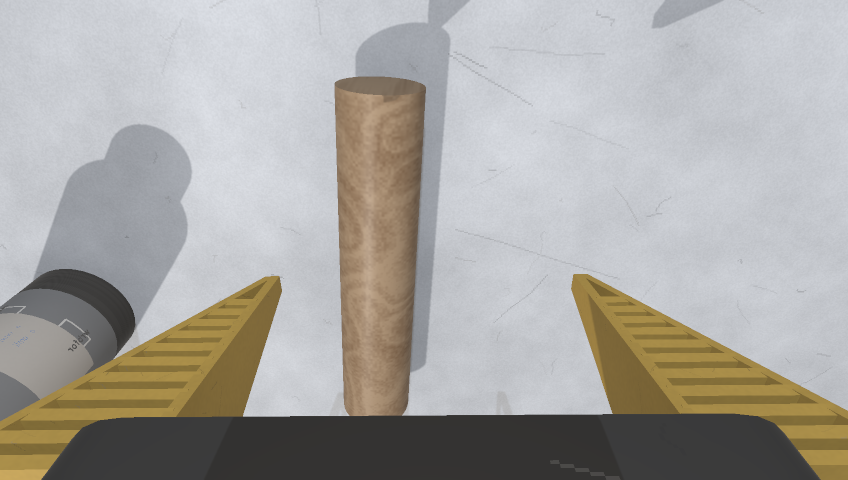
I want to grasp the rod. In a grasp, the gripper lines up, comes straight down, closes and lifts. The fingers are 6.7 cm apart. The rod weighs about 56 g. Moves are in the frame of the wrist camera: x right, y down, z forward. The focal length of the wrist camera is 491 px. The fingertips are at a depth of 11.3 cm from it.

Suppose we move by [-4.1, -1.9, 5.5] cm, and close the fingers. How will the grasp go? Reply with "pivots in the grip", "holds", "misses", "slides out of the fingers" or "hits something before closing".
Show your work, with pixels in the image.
Open fingertips: [208, 214] and [403, 212]
Their height above the table: 2.4 cm
Way in: a finger hits the rod at [403, 209].
Answer: hits something before closing

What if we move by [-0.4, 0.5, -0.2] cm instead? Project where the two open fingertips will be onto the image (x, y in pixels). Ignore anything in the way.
[261, 305] and [557, 302]

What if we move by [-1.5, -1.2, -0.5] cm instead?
[204, 231] and [509, 229]

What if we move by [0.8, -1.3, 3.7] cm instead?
[340, 230] and [560, 228]

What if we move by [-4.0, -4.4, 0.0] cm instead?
[106, 94] and [397, 91]

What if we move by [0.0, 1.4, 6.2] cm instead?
[331, 307] and [519, 305]

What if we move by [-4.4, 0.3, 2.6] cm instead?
[151, 284] and [388, 282]

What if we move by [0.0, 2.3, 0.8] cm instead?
[290, 374] and [561, 372]

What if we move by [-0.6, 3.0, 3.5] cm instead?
[296, 373] and [518, 371]
